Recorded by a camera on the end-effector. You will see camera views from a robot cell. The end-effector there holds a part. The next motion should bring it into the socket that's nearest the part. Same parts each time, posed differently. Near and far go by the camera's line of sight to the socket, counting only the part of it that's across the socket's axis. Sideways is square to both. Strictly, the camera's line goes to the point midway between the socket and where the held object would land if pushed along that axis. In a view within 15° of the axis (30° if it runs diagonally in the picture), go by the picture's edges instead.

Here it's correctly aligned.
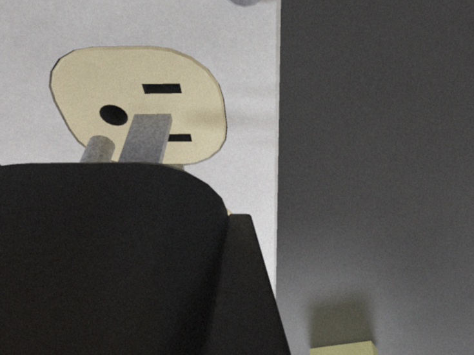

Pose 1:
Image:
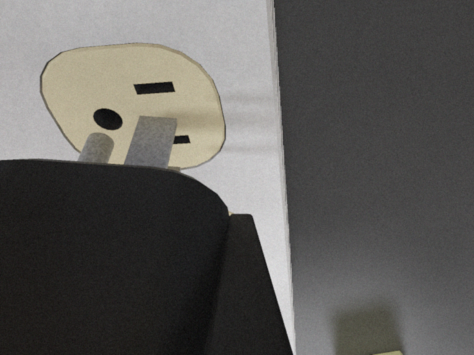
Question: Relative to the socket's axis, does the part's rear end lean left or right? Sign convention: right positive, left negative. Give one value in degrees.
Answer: 1
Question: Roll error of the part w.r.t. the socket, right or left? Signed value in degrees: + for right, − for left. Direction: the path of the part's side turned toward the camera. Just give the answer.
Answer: 11
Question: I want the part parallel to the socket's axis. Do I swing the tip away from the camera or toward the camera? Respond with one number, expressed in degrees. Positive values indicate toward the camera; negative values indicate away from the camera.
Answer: -1
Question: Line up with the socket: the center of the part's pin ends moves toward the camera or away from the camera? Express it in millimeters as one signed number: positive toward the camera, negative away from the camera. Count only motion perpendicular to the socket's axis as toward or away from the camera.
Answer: 1.4
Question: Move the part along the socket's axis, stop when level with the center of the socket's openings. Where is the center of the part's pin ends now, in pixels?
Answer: [140, 124]

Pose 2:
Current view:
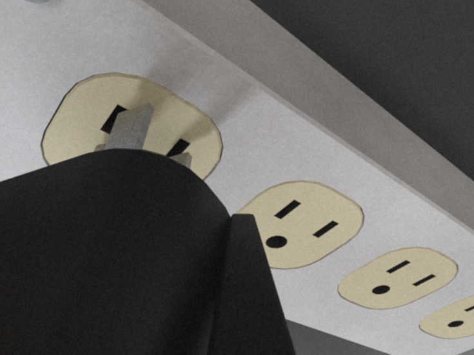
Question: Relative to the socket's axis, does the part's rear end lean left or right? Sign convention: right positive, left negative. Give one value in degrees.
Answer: -2
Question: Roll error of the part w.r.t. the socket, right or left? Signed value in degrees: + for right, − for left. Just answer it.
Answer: 28
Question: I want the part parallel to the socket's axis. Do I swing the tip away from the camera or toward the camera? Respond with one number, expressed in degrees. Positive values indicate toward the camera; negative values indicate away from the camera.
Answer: -6
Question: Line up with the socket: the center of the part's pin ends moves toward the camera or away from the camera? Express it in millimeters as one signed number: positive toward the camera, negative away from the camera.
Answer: -4.1
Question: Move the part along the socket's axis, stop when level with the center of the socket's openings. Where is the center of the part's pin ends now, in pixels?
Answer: [135, 137]
